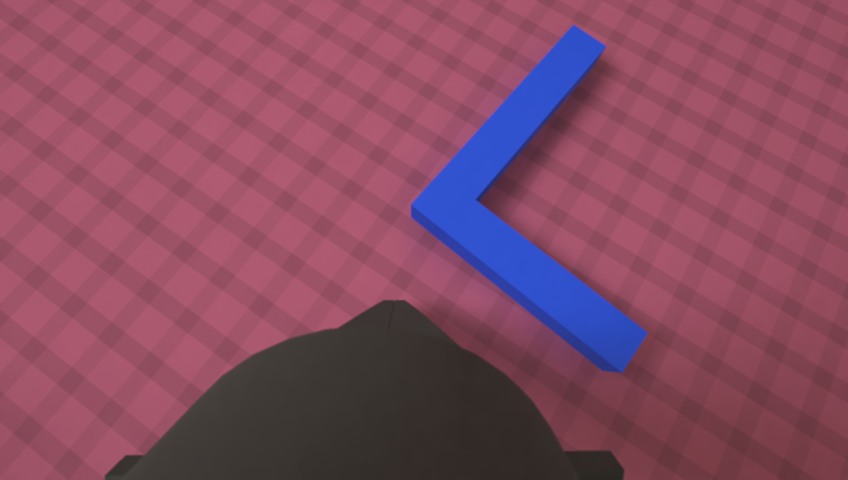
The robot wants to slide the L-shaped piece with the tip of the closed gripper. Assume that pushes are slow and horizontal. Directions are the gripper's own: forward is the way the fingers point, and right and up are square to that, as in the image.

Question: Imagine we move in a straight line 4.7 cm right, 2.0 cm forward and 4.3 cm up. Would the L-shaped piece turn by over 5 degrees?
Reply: No.

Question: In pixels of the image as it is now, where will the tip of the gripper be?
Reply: [501, 205]

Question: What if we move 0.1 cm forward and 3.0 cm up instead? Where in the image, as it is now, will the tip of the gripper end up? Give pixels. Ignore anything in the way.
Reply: [394, 240]

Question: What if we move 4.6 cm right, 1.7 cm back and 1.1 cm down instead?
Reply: [513, 355]

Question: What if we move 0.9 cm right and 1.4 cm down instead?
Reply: [415, 343]
